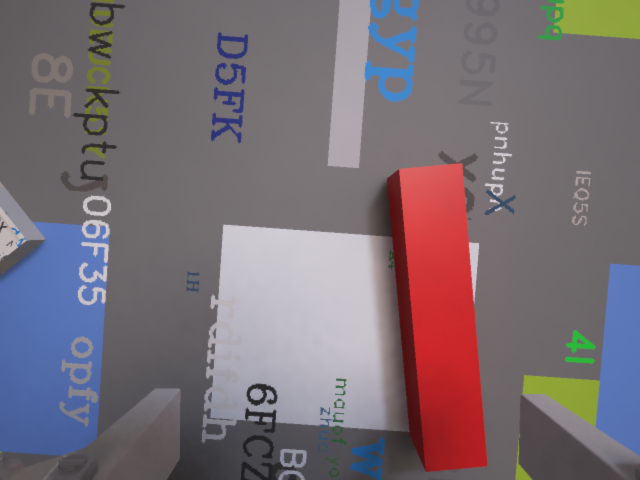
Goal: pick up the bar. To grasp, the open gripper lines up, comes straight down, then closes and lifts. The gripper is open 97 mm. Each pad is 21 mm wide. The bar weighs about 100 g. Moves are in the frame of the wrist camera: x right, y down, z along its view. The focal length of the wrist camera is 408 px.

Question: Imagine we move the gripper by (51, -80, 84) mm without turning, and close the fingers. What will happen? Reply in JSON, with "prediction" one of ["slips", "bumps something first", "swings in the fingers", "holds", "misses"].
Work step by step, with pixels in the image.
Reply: Open fingertips: (342, 184) and (539, 187)
Their height above the table: 7 mm
Way in: clear.
The fingers overlap it by 25 mm from their tips.
Width at the pads: 27 mm
Once gripped, the pads press on it head-on.
Weight: about 100 g
Center of mass: (433, 311), 61 mm horizontally from the middle of where it's gripped
The pads can hold that.
Answer: {"prediction": "holds"}

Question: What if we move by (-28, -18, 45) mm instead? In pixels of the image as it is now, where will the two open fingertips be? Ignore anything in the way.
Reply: (148, 326) and (392, 330)

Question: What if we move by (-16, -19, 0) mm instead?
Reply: (125, 357) and (464, 362)

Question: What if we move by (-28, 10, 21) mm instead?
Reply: (119, 424) and (407, 428)
